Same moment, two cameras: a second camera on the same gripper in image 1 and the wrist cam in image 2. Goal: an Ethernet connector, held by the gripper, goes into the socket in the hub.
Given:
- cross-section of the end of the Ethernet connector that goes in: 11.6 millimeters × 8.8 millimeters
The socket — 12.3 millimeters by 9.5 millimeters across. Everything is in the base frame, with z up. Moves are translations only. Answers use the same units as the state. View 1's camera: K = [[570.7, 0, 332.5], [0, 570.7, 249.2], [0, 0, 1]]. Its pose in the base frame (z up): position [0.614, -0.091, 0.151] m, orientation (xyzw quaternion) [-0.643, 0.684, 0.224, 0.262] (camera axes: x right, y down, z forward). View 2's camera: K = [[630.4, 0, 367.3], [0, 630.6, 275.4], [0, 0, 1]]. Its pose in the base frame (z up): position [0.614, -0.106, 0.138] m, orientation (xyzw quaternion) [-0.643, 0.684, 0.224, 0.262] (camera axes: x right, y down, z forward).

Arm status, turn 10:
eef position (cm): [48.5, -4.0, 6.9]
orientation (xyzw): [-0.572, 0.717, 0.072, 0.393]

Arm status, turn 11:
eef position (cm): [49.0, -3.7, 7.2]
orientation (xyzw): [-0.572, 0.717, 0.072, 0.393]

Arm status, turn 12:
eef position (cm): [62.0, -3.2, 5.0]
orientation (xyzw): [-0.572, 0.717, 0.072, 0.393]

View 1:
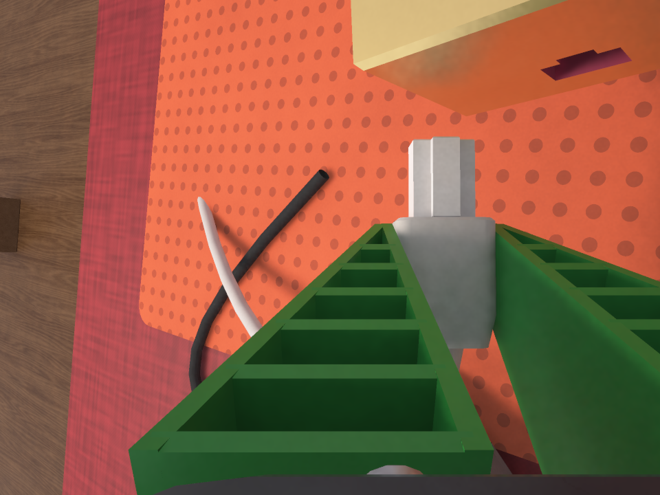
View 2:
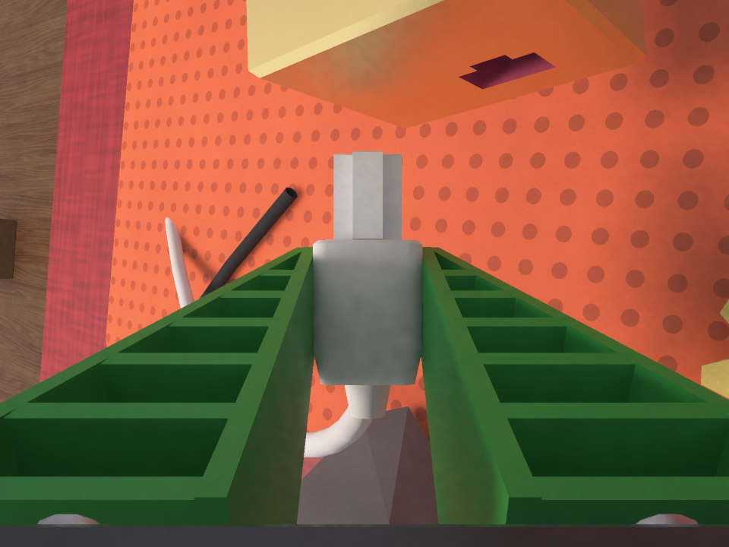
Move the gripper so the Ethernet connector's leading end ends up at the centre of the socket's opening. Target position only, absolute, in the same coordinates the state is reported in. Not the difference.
[62.8, -5.9, 5.0]
